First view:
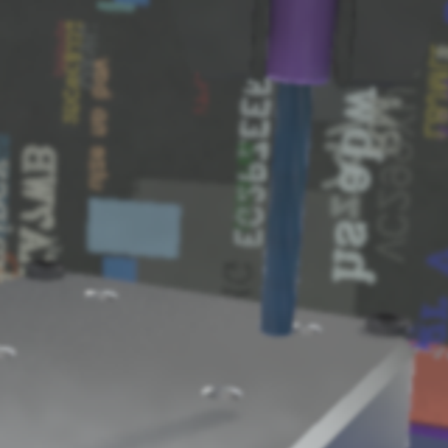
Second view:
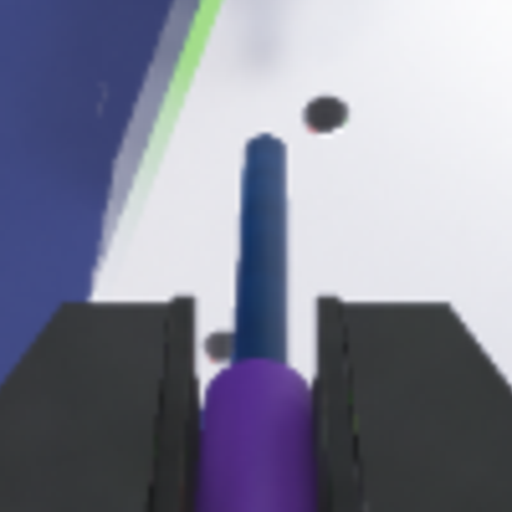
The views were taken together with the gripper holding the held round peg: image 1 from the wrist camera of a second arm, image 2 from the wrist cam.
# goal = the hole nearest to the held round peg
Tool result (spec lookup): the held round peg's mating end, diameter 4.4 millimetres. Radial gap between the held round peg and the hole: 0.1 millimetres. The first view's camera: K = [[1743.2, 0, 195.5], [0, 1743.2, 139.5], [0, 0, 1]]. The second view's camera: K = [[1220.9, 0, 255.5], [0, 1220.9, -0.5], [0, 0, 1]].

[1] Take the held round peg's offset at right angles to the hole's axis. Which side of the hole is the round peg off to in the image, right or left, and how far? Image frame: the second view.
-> Left, 6 mm
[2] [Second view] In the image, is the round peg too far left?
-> Yes
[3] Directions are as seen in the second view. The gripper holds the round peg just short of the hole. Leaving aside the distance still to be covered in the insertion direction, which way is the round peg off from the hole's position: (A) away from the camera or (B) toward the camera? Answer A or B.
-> B
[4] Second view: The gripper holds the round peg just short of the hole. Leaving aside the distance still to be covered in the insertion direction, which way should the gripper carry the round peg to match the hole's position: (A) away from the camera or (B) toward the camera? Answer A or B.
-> A
